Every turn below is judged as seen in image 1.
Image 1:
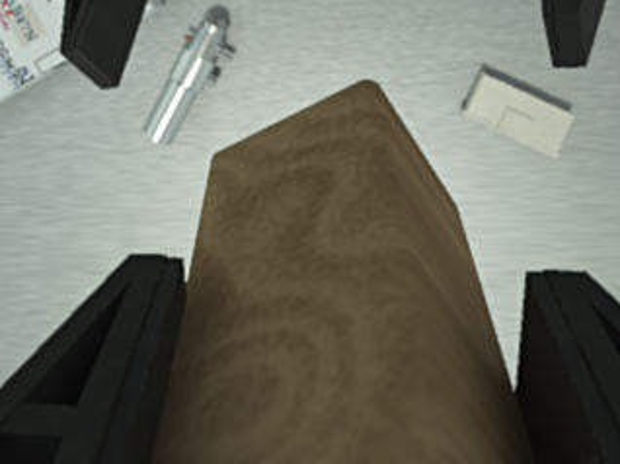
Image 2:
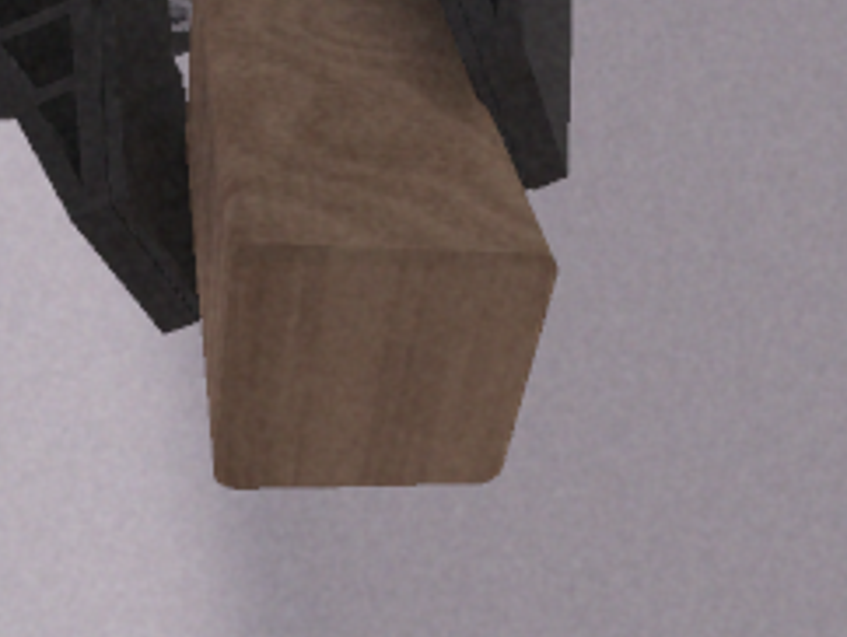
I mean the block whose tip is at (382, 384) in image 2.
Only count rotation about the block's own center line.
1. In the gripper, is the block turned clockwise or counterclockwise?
Counterclockwise

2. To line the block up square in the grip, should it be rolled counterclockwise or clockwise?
Clockwise
